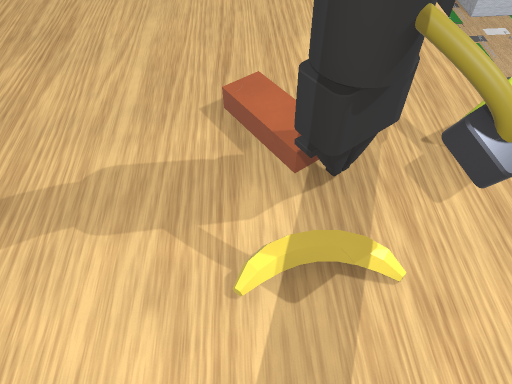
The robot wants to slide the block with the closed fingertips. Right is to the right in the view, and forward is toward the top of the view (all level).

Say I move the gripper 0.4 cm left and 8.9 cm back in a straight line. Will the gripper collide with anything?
Yes
